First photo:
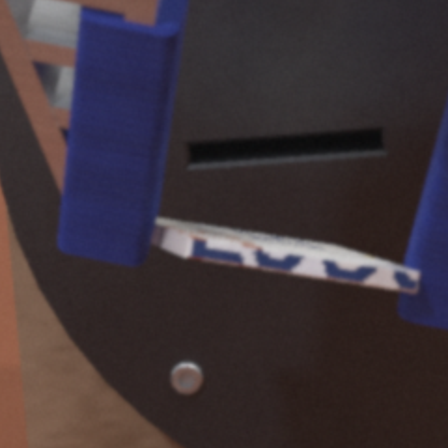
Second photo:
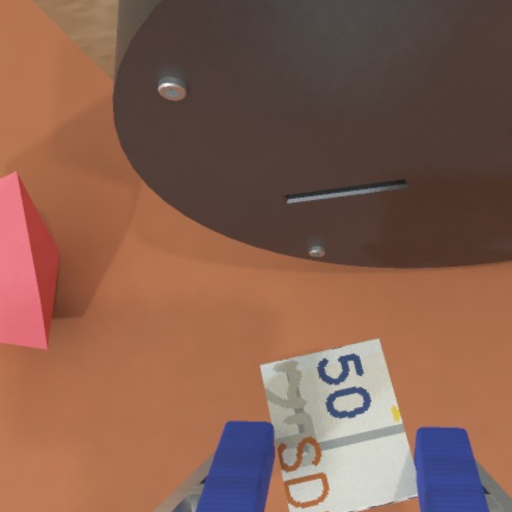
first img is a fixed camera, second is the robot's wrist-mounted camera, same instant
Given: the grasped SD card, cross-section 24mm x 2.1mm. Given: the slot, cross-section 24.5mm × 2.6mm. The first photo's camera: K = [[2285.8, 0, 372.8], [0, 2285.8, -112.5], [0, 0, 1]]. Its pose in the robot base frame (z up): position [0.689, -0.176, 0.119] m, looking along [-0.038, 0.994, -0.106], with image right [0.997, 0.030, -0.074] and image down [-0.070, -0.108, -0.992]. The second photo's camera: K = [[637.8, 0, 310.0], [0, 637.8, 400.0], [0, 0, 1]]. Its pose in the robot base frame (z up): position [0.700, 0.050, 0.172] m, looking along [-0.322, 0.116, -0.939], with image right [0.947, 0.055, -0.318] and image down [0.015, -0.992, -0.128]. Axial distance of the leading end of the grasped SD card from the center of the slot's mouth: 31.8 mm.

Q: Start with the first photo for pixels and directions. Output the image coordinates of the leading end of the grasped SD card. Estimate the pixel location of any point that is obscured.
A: (231, 239)
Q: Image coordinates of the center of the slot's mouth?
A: (285, 148)
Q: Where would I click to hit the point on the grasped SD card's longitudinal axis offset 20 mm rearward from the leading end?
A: (275, 254)
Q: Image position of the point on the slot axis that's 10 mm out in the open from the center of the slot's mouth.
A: (283, 166)
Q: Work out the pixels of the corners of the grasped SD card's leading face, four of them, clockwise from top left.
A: (129, 213), (334, 245), (331, 264), (125, 232)
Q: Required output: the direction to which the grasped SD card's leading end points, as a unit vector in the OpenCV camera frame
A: [-0.28, 0.07, 0.96]
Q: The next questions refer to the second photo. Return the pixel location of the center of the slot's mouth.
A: (343, 191)
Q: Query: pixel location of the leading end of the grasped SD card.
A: (319, 353)
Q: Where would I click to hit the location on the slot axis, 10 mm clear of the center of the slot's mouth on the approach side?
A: (343, 240)
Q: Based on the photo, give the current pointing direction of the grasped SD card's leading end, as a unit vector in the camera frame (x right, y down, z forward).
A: [-0.21, -0.91, 0.35]
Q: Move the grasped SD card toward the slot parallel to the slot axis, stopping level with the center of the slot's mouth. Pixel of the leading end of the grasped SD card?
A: (322, 201)
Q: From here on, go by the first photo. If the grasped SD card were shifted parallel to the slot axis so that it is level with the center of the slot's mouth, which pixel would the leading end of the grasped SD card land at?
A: (245, 173)
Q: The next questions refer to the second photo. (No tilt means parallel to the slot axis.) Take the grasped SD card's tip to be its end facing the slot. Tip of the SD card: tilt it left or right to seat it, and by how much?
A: Right by 13°
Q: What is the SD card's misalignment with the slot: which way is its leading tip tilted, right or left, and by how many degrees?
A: Left, 13 degrees
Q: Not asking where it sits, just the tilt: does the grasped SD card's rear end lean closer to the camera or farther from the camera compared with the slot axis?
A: closer
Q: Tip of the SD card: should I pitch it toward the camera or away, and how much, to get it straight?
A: Toward, 13°
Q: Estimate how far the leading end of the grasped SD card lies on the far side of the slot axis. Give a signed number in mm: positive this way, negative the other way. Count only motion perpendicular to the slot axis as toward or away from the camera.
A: 4
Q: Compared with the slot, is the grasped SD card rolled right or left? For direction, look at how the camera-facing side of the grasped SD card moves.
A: right
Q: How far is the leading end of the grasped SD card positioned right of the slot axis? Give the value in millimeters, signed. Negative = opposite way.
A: -4
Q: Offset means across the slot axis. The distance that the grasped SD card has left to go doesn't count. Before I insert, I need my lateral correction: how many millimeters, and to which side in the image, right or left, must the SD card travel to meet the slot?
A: 4 mm, right
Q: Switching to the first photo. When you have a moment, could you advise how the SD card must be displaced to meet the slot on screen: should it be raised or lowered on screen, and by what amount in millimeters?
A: Raised, 3 mm
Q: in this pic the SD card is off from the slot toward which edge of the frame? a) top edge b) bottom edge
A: b
